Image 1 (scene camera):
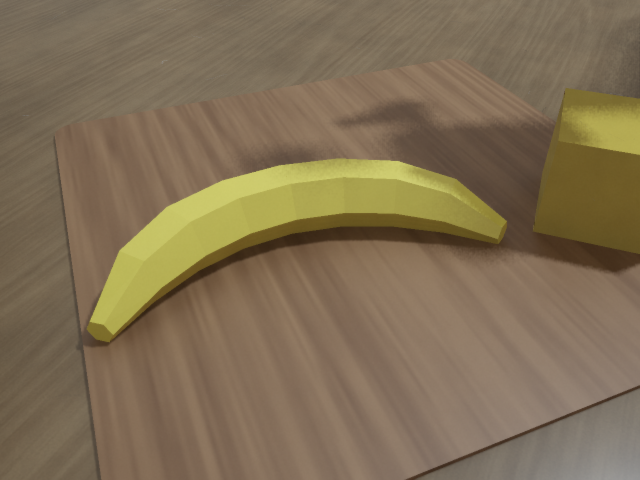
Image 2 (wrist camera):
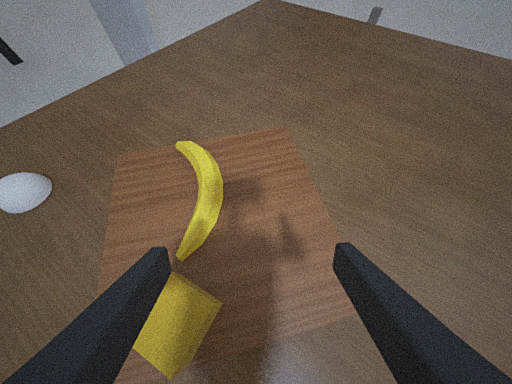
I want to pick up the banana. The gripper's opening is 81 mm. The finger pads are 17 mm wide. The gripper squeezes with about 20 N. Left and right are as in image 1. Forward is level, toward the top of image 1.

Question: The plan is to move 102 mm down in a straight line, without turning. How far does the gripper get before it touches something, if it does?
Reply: About 79 mm
